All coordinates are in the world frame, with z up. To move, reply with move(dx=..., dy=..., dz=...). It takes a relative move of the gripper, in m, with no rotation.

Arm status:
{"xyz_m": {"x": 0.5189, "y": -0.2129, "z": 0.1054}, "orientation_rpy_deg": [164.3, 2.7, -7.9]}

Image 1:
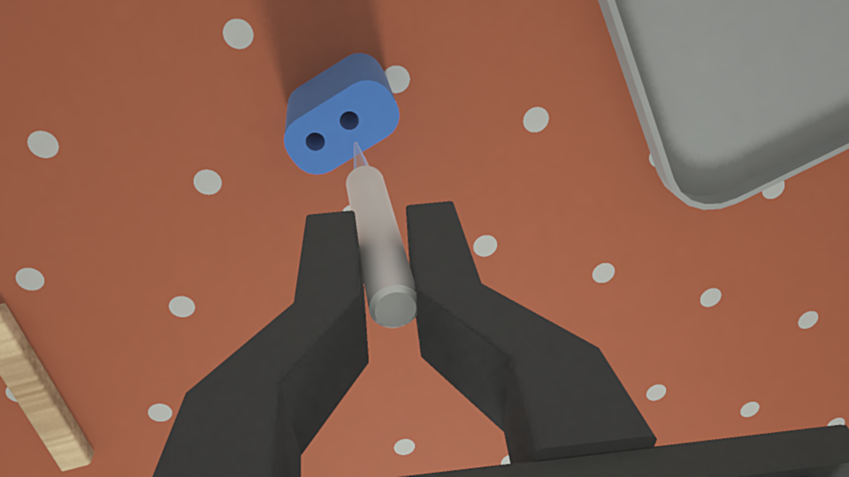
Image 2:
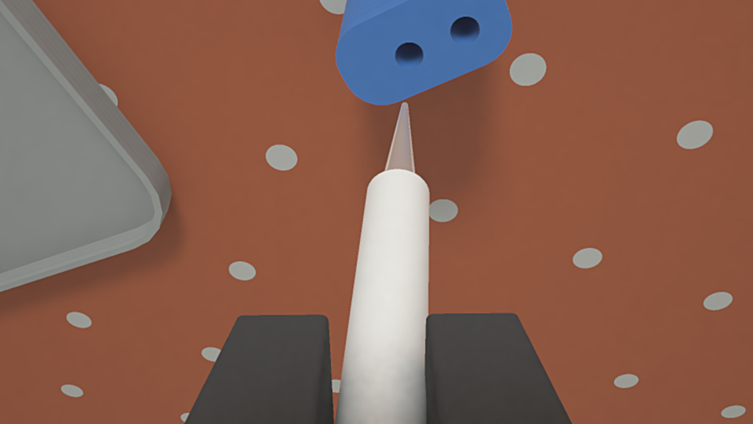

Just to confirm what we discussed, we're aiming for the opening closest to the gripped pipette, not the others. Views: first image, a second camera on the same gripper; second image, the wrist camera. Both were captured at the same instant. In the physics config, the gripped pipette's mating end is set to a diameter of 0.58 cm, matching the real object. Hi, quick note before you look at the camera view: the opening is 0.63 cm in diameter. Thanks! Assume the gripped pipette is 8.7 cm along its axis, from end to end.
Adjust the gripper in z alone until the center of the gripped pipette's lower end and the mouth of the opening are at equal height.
move(dx=0.0000, dy=0.0000, dz=-0.0214)
